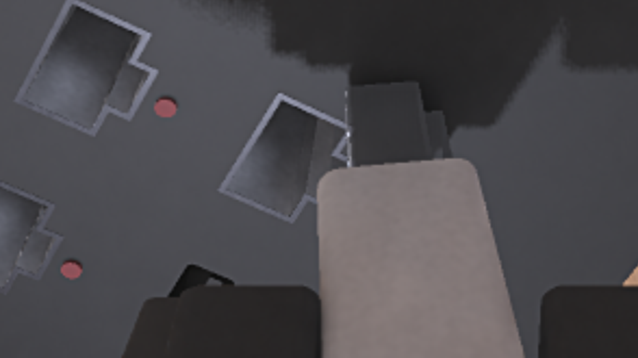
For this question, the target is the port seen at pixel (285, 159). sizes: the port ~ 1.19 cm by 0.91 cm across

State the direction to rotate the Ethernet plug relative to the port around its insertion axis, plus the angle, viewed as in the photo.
clockwise, 30°

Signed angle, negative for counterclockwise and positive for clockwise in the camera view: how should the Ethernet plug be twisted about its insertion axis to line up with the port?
30°

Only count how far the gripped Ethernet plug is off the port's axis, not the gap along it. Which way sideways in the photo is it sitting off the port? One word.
right

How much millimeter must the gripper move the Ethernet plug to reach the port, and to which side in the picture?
8.7 mm to the left

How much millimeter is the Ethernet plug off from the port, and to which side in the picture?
8.7 mm to the right

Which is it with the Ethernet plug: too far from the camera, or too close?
Too close to the camera, 4.7 mm.

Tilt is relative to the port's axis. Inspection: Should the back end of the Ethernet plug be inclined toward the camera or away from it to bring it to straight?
The back end should be inclined 5° away from the camera.

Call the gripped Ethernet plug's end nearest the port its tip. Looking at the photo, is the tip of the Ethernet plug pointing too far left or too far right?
It's pointing too far left.
